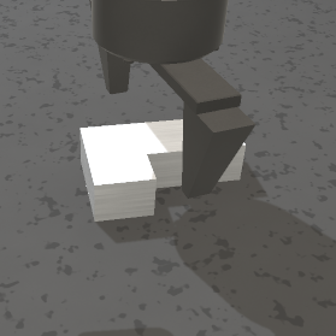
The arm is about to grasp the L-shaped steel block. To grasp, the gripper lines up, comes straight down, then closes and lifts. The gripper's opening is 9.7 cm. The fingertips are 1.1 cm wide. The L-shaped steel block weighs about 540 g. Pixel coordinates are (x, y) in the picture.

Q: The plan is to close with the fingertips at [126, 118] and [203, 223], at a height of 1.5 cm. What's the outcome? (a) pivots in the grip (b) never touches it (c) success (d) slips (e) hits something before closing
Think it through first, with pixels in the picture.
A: Way in: clear.
The fingers overlap it by 0.8 cm from their tips.
Width at the pads: 3.4 cm
Once gripped, the pads press on it head-on.
Weight: about 540 g
Center of mass: [152, 160], 0.6 cm horizontally from the middle of where it's gripped
The pads can hold that.
Answer: c
